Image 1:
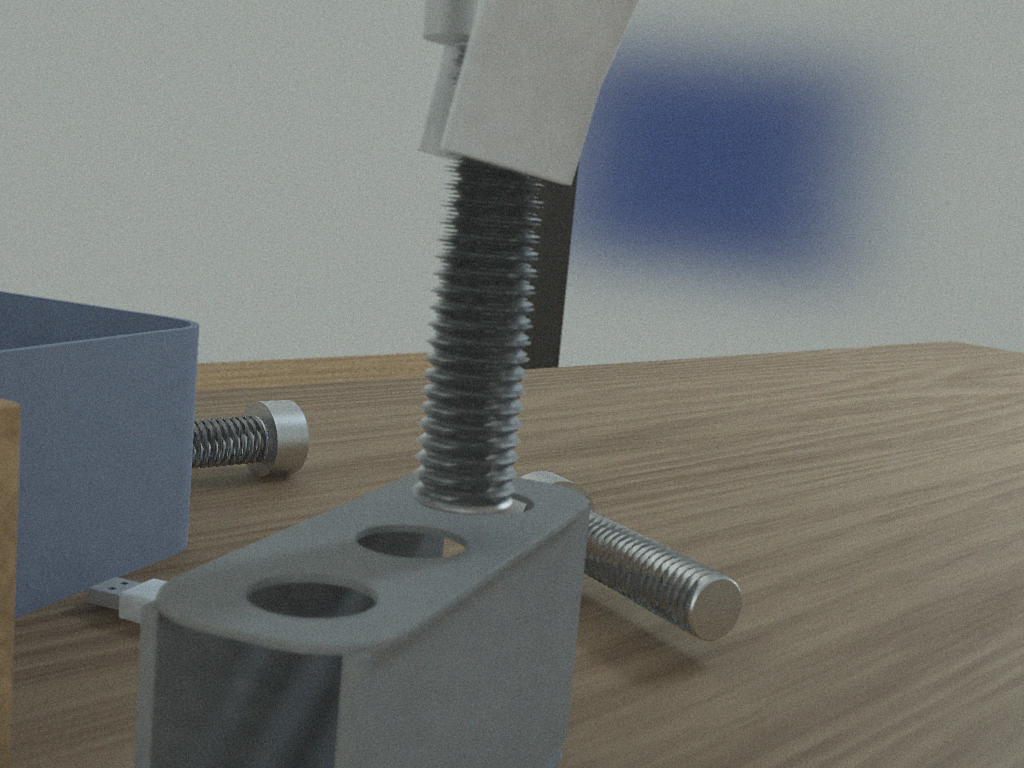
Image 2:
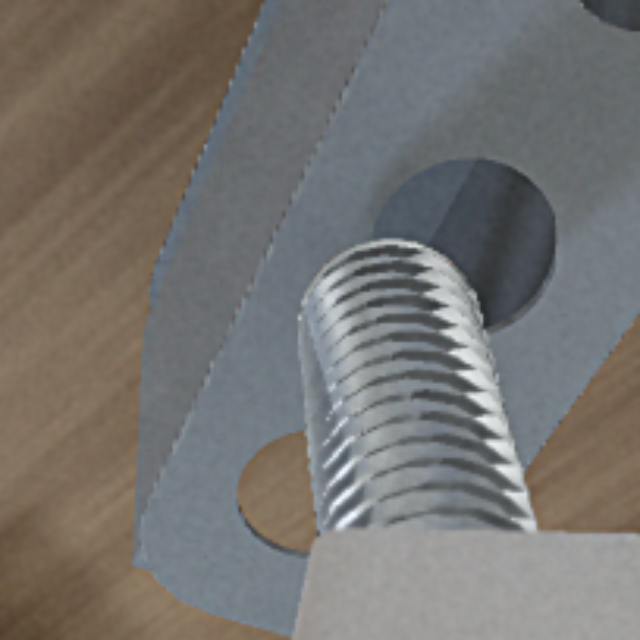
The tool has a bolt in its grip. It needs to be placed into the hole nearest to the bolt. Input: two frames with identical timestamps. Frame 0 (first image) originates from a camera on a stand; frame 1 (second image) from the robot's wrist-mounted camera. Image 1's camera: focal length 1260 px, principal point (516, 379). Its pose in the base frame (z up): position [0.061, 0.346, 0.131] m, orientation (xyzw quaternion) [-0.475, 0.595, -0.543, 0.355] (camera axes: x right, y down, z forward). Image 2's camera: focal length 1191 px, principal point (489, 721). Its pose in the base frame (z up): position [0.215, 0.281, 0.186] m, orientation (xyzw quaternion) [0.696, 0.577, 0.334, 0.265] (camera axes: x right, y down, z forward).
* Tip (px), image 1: (462, 501)
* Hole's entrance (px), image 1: (411, 540)
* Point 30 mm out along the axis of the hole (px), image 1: (424, 385)
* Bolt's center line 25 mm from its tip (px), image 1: (475, 373)
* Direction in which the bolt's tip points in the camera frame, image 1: [-0.10, 0.98, 0.16]
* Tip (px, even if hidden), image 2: (388, 319)
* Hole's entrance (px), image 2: (465, 254)
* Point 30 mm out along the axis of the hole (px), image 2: (510, 412)
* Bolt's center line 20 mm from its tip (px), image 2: (408, 429)
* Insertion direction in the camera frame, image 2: [-0.16, -0.76, 0.64]
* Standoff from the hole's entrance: 7.3 mm
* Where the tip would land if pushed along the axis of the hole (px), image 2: (381, 284)
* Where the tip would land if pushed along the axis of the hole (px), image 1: (459, 538)
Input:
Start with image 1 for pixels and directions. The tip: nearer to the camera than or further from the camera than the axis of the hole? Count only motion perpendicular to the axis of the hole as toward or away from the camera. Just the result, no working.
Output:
Further
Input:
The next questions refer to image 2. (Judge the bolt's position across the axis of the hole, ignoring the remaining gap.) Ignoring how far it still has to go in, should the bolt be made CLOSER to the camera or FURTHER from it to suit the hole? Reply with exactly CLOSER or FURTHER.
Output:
CLOSER
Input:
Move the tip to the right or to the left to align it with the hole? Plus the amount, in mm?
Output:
9.9 mm right
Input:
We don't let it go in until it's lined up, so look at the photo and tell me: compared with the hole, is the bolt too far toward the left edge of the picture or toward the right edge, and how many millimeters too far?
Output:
Toward the left edge, 9.9 mm
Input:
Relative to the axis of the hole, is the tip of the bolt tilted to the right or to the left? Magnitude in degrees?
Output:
0°
